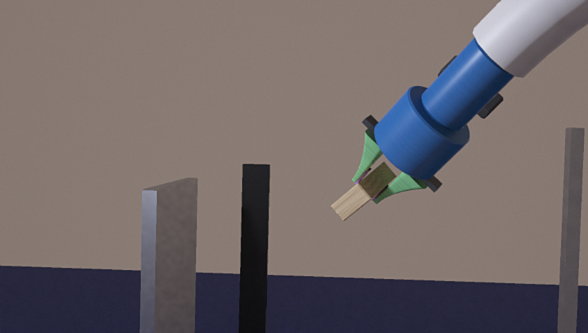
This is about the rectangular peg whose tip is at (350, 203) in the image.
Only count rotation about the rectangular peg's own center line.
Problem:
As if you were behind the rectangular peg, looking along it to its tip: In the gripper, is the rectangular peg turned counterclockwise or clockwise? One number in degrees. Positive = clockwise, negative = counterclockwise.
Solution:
-6

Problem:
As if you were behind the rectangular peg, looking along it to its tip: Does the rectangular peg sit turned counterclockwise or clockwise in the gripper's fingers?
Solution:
Counterclockwise
